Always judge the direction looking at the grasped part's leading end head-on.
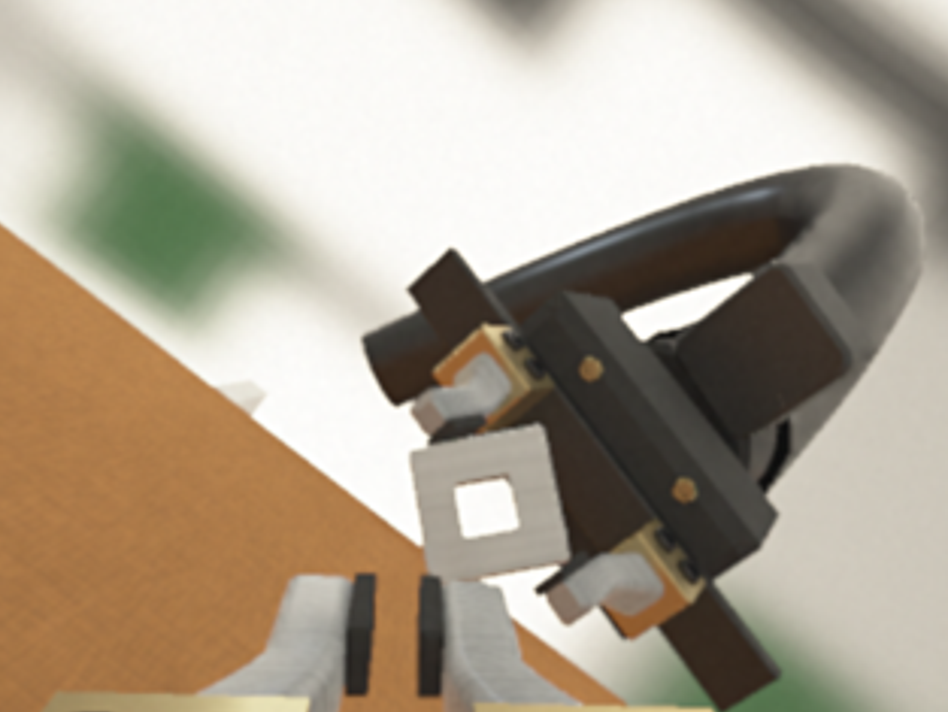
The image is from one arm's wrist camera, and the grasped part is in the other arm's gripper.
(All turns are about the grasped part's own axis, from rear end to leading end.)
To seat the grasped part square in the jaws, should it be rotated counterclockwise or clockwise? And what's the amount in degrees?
Counterclockwise, 25°
